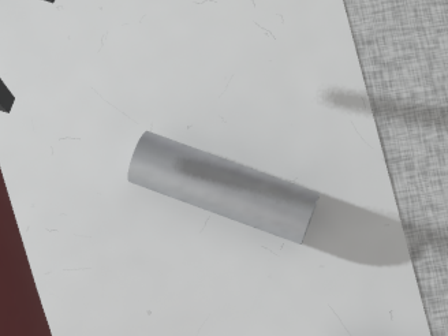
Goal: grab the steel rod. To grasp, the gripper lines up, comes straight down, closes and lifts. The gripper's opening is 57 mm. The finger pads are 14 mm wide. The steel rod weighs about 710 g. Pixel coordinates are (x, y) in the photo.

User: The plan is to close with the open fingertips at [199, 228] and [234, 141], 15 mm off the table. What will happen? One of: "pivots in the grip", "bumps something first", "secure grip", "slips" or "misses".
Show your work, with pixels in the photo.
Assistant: Way in: clear.
The fingers overlap it by 18 mm from their tips.
Width at the pads: 32 mm
Once gripped, the pads press on it head-on.
Weight: about 710 g
Center of mass: [223, 187], 4 mm horizontally from the middle of where it's gripped
The pads can hold that.
Answer: secure grip
